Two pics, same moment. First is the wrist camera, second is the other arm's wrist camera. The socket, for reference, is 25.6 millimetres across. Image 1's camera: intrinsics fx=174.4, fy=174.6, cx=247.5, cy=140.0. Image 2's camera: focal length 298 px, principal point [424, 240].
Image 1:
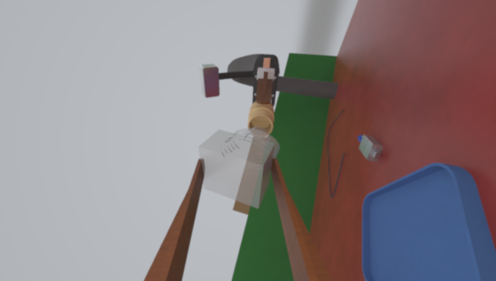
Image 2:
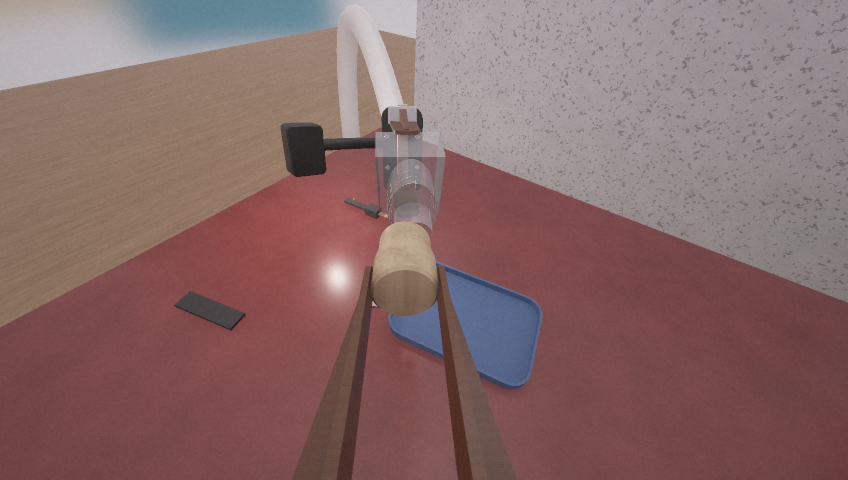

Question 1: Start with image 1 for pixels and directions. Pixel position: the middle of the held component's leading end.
[260, 135]
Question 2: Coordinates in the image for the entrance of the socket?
[260, 126]
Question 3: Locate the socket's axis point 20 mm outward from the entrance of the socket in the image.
[259, 135]
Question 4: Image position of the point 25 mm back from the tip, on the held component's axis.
[252, 146]
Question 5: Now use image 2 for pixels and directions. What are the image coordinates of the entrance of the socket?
[405, 242]
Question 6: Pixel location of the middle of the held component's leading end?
[414, 234]
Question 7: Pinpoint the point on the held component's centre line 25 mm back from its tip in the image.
[411, 207]
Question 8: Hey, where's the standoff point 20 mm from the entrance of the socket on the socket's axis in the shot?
[405, 225]
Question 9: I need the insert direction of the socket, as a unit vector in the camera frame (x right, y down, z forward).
[0.05, 0.55, -0.83]
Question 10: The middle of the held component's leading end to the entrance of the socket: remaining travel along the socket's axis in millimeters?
9.9 mm
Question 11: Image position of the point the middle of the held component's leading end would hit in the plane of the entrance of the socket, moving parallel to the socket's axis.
[414, 243]
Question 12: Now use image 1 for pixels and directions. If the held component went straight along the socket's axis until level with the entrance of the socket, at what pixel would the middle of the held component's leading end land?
[260, 130]
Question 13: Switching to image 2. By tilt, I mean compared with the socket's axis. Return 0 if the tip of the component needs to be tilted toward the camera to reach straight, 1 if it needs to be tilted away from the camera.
0
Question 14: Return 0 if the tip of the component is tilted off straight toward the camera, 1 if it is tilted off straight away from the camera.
1
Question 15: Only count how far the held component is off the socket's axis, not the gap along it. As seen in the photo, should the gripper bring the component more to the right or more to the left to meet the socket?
It should bring it more to the left.
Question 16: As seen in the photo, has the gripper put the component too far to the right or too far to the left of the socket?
It has put it too far to the right.
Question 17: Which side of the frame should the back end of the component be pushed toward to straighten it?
Right
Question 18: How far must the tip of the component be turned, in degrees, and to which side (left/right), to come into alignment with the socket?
2 degrees, left
